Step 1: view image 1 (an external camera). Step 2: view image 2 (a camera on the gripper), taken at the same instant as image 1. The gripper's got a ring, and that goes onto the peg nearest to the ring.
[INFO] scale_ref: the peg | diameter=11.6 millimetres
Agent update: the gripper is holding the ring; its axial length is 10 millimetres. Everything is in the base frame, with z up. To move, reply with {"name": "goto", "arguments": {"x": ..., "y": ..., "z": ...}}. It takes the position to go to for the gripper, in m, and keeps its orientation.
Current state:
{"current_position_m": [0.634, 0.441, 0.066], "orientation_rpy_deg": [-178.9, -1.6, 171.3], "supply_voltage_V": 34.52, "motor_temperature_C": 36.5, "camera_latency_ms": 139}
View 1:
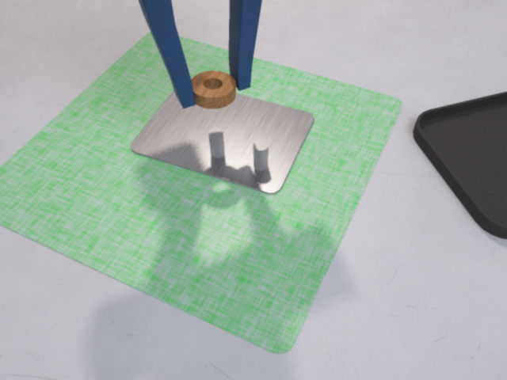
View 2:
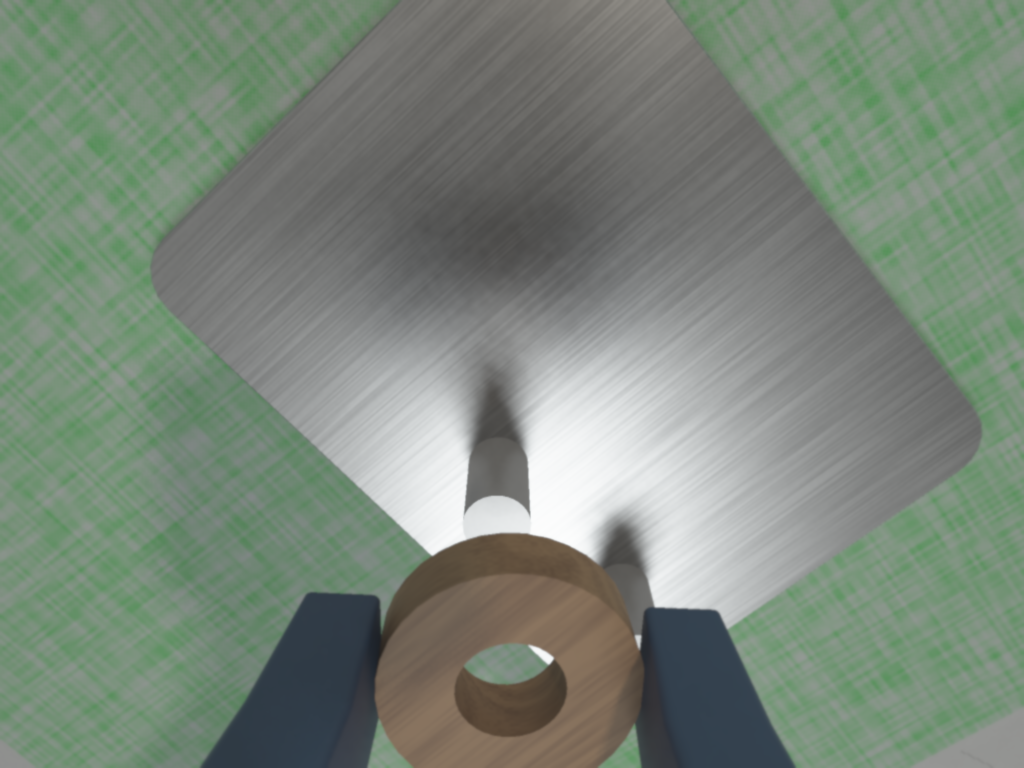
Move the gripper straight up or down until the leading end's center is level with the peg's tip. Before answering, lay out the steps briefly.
Now at [0.634, 0.441, 0.066]
Move by [0.000, 0.000, -0.034]
x: 0.634 + 0.000 = 0.634
y: 0.441 + 0.000 = 0.441
z: 0.066 - 0.034 = 0.032
So: {"name": "goto", "arguments": {"x": 0.634, "y": 0.441, "z": 0.032}}
